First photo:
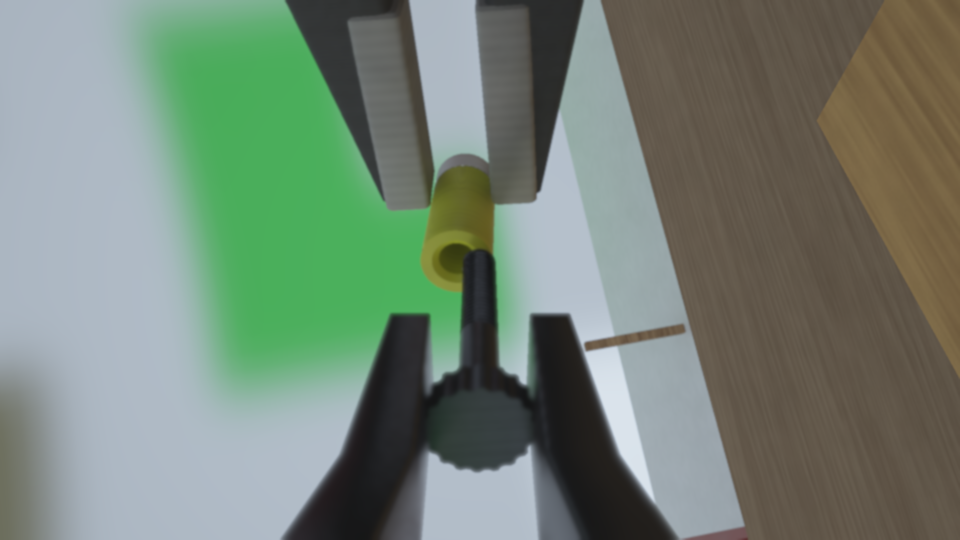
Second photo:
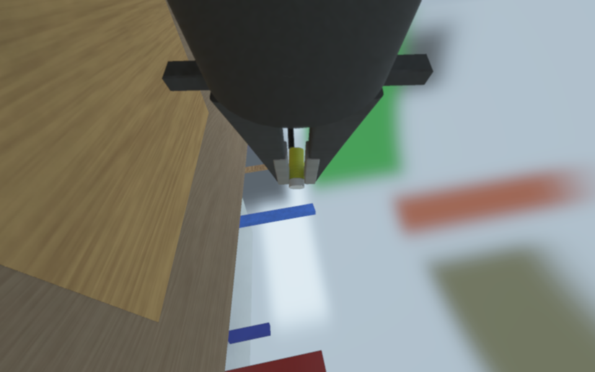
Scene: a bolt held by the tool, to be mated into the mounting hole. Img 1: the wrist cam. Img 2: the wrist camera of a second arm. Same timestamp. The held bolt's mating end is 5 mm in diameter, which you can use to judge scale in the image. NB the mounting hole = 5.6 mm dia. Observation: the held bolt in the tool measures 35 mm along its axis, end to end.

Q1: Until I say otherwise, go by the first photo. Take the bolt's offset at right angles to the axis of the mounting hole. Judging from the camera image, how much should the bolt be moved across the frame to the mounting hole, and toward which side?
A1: 3.4 mm toward the left
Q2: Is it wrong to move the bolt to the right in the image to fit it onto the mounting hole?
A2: Yes
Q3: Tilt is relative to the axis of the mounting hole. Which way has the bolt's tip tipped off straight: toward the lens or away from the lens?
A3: Away from the lens, by 2°.
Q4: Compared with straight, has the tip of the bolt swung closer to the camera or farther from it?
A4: farther
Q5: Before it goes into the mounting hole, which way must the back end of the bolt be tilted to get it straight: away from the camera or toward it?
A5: The back end must be tilted 2° away from the camera.
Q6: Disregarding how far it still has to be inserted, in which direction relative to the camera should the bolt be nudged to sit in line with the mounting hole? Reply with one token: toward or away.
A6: away
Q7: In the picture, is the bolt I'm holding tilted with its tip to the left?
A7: Yes
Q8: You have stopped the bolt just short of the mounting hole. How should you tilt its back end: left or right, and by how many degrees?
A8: Left, 2°
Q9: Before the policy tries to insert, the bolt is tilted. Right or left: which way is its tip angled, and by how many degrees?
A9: Left, 2 degrees
